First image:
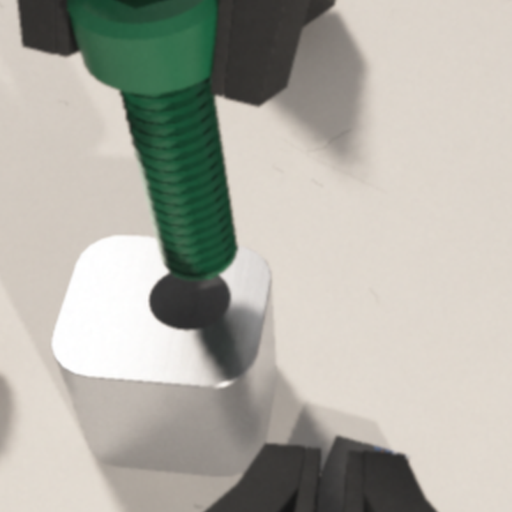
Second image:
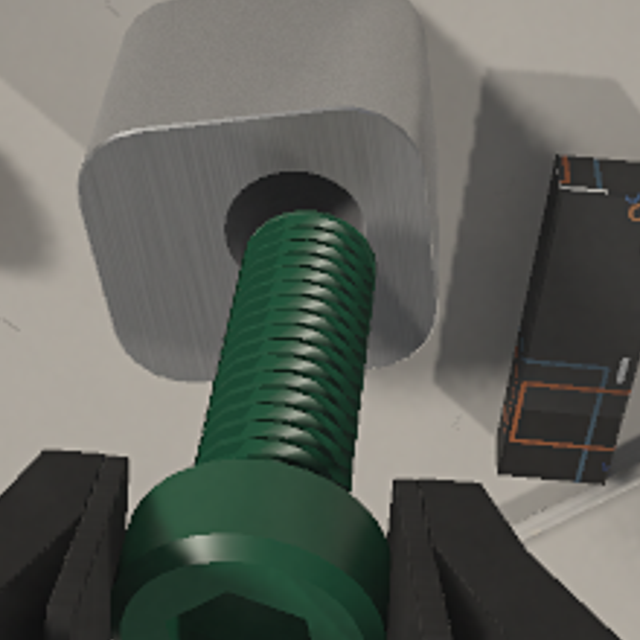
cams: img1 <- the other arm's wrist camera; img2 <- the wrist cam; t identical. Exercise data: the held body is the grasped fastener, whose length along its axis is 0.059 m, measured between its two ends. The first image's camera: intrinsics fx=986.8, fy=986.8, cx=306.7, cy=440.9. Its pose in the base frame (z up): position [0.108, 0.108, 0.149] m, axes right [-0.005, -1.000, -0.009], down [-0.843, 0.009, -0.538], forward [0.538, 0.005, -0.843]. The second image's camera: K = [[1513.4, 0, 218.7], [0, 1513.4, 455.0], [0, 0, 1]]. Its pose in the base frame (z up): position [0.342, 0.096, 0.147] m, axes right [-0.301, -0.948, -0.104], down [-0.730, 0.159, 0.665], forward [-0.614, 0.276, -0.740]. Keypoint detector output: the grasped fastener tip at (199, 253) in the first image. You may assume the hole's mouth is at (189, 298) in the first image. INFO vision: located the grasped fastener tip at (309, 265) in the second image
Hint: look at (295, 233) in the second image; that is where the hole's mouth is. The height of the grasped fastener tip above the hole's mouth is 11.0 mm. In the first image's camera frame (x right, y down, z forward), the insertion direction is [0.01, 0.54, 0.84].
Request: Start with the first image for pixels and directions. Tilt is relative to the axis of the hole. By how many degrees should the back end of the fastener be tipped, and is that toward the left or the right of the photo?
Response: 2°, toward the right.
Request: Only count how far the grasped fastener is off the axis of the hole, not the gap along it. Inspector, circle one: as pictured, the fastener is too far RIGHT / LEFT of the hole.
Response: Right
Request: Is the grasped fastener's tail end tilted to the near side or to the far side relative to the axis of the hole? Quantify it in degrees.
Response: 1 degree to the far side
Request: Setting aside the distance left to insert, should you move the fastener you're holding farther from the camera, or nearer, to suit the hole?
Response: Nearer
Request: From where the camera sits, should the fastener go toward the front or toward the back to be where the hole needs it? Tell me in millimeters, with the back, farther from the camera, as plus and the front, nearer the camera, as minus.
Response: -1.6 mm
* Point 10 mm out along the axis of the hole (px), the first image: (184, 265)
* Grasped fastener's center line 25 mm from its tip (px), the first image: (180, 155)
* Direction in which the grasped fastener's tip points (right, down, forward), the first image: [0.05, 0.55, 0.84]
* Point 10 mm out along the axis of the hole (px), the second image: (289, 280)
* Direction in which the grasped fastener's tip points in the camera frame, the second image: [0.14, -0.66, 0.74]
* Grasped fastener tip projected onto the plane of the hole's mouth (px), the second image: (315, 213)
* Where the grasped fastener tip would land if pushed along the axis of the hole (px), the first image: (204, 290)
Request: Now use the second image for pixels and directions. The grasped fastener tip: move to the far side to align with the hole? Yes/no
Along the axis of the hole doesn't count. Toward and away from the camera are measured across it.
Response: Yes
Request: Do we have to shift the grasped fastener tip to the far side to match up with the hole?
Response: Yes
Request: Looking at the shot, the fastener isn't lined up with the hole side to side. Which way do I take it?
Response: Left
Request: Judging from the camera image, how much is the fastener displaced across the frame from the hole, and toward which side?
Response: 2.1 mm toward the right
